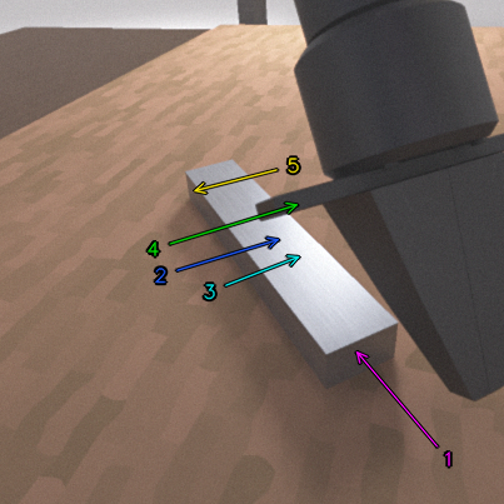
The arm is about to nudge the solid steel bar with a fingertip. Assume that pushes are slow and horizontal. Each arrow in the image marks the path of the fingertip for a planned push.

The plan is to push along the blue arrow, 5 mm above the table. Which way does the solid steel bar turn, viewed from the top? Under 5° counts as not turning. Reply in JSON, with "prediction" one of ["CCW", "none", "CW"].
{"prediction": "CW"}
